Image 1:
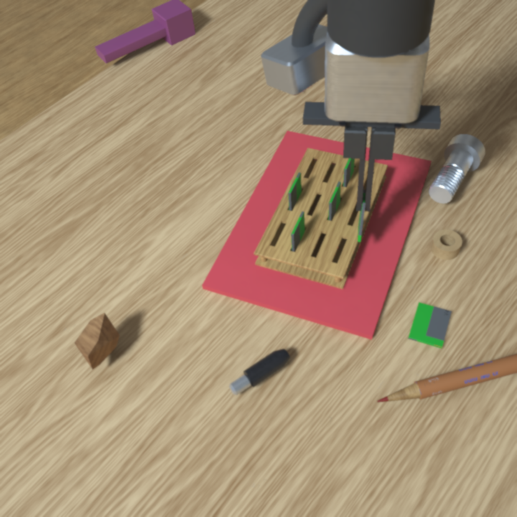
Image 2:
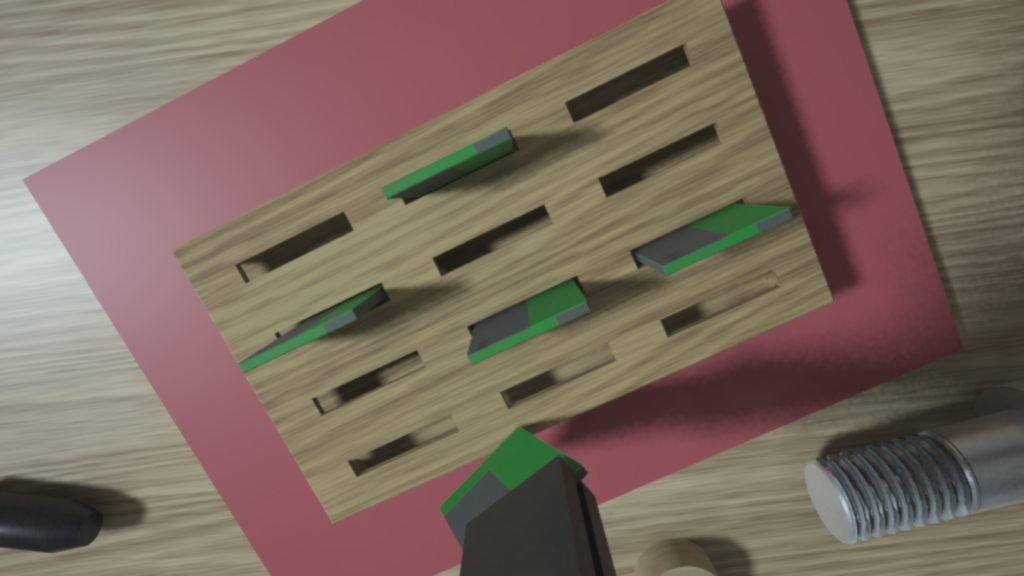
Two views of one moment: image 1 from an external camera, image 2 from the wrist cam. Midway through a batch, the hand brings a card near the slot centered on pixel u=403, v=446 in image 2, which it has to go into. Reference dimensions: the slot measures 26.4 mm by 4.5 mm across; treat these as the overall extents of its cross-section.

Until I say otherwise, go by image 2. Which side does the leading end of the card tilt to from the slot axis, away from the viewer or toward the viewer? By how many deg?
Away, 17 deg

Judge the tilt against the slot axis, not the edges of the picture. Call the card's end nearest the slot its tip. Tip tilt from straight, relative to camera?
17° away from the camera.

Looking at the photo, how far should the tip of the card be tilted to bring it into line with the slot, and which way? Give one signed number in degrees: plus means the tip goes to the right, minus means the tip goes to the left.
15°

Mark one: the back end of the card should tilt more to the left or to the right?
left

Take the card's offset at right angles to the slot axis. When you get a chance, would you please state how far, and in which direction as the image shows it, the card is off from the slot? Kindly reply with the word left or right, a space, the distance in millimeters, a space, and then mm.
right 18.3 mm

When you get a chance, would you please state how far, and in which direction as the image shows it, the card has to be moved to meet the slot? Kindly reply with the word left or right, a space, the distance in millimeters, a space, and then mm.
left 18.3 mm

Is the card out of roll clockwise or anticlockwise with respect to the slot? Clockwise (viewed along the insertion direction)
Anticlockwise

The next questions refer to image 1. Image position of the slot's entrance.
[339, 249]

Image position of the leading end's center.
[359, 234]

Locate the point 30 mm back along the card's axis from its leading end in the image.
[363, 198]

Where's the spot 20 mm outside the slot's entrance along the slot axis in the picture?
[340, 232]

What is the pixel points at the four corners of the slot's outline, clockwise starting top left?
[342, 236], [347, 237], [337, 263], [331, 262]

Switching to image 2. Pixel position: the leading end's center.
[482, 468]

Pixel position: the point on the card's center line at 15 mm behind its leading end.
[503, 490]

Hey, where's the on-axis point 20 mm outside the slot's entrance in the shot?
[382, 495]

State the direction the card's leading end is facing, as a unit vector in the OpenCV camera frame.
[-0.33, 0.04, 0.94]

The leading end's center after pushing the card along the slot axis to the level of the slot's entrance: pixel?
[483, 458]

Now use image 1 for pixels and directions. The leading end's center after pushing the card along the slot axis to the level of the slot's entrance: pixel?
[358, 238]
